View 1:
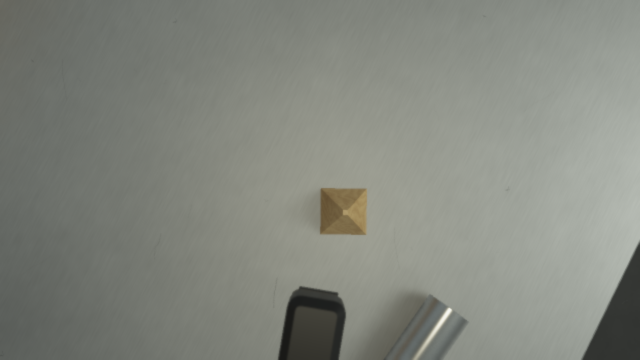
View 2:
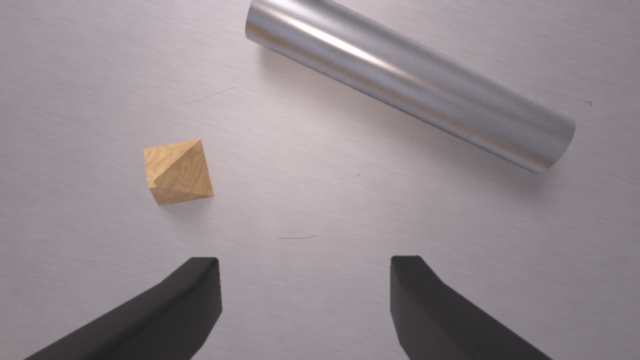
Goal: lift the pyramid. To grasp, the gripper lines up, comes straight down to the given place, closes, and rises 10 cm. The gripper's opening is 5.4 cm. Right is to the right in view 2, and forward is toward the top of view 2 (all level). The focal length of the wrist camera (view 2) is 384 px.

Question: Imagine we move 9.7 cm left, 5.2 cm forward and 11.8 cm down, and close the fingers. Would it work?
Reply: No.

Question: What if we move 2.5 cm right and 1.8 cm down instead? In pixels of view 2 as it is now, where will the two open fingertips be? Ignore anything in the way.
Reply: (303, 264) and (453, 263)

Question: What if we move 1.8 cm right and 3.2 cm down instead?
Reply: (288, 251) and (424, 249)

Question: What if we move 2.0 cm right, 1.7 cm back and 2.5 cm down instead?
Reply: (290, 298) and (430, 298)

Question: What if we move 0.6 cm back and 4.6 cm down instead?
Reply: (251, 251) and (374, 250)

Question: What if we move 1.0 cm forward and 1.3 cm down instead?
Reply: (230, 243) and (385, 242)

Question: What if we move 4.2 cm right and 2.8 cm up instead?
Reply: (355, 339) and (580, 339)

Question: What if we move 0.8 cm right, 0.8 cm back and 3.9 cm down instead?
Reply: (266, 262) and (394, 261)
